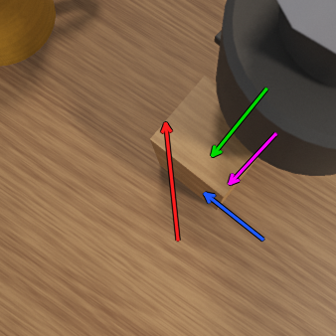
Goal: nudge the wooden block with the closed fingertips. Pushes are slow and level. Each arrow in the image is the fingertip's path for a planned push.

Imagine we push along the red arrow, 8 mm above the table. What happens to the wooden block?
It slides, and turns clockwise by about 40° (seen from above).
